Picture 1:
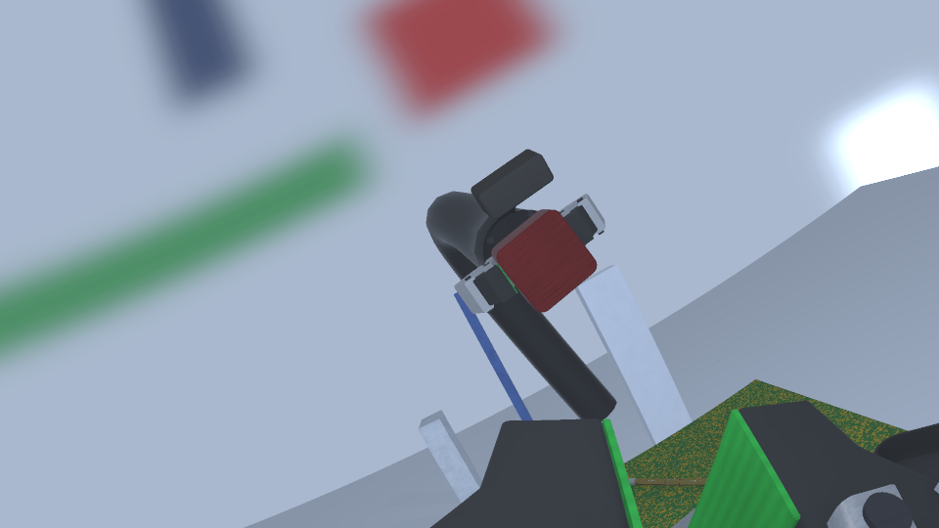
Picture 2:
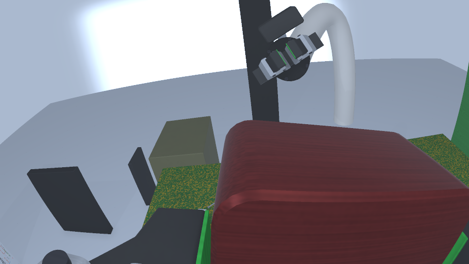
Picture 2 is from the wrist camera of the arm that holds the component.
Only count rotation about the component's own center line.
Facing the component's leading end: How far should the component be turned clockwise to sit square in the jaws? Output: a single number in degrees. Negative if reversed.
4
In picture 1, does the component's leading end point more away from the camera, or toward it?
Toward
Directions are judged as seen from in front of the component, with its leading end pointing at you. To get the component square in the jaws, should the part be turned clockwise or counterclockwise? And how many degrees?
Clockwise, 4°
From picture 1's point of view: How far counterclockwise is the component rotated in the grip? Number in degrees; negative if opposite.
4
